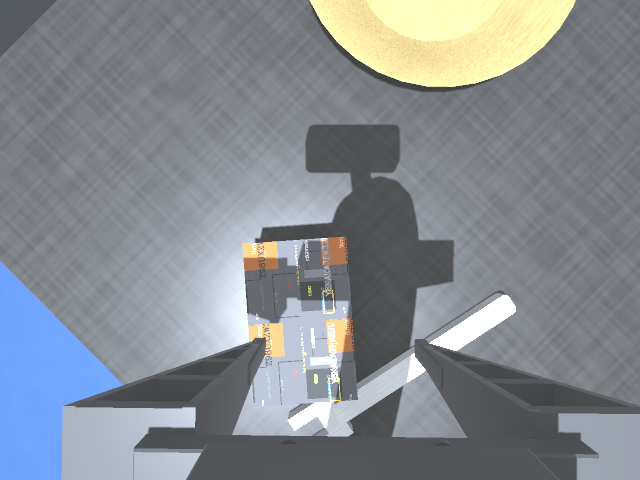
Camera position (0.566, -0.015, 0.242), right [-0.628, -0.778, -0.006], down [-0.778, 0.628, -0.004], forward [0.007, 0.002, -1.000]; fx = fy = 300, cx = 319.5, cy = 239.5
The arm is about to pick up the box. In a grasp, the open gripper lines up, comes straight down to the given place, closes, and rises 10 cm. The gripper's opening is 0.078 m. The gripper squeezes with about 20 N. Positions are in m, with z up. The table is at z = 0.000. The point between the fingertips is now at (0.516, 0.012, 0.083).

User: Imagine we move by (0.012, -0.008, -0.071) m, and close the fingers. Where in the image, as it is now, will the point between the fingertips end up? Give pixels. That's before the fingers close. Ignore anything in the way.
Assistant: (332, 294)

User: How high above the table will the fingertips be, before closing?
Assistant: 0.013 m

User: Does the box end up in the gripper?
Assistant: No

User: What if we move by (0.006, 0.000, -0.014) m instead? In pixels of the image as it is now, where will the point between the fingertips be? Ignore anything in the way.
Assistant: (331, 330)

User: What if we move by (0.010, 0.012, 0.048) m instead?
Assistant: (305, 392)

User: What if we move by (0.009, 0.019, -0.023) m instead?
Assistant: (303, 340)

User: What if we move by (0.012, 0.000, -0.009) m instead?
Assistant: (325, 324)

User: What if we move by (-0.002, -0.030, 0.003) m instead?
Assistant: (388, 315)

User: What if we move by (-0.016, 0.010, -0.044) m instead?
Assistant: (339, 351)

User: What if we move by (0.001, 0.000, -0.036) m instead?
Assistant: (335, 326)

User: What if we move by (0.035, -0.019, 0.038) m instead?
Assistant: (328, 282)
